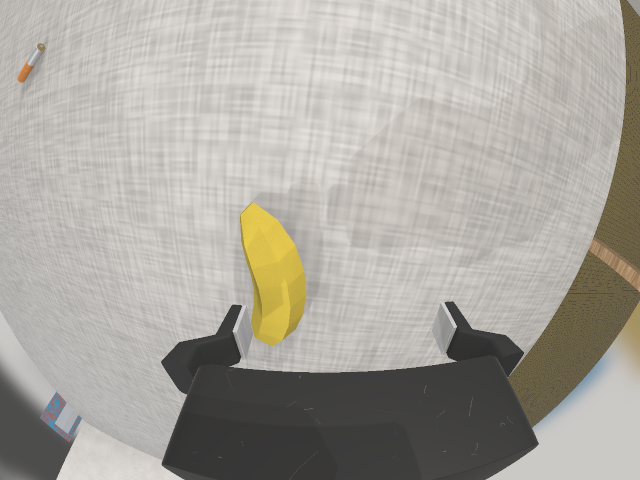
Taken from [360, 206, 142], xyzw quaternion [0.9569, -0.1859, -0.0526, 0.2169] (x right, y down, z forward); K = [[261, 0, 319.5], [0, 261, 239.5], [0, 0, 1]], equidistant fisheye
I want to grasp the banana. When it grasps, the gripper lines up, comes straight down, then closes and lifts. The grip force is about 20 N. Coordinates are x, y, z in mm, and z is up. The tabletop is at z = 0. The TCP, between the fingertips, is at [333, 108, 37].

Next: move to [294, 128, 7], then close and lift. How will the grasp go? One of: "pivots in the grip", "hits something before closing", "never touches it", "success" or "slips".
success

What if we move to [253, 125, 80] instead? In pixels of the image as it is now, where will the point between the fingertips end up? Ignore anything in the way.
[188, 388]

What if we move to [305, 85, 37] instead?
[314, 357]
